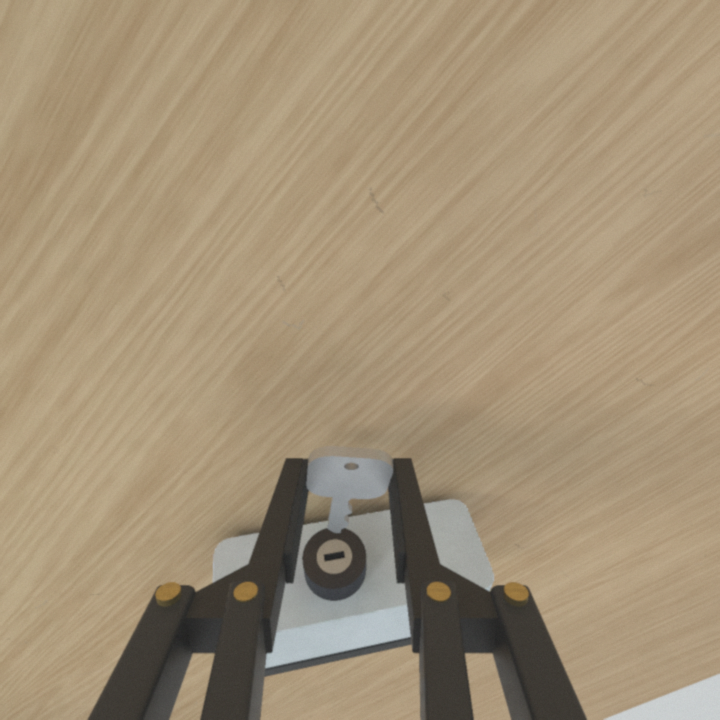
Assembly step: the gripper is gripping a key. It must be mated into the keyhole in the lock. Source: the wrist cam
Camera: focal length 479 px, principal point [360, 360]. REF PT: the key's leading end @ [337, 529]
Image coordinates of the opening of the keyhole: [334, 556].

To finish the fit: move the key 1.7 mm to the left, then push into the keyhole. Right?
Not yet. Tilt the key's back end 6° to the left and 7° away from the viewer, pivoting on its tip. Roll it 11° anticlockwise, as seen from its back end. Then make that move, and guide it straight in.

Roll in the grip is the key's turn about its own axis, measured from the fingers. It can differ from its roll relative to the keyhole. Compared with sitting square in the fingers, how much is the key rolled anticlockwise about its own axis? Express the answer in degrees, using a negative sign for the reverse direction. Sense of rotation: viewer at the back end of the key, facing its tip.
0

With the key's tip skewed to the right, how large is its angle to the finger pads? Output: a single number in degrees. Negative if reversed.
-7

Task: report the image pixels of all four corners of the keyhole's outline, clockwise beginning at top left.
[323, 554], [344, 550], [345, 557], [324, 561]

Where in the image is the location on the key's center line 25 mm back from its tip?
[344, 496]

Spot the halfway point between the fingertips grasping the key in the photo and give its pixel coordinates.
[348, 471]

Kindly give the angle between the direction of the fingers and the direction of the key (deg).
63°

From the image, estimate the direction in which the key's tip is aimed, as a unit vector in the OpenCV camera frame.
[-0.12, 0.67, 0.73]

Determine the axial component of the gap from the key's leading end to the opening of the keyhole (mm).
19.2 mm

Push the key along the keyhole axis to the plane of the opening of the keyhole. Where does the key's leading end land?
[338, 556]

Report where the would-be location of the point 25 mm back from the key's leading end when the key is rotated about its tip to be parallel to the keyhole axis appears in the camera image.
[334, 488]
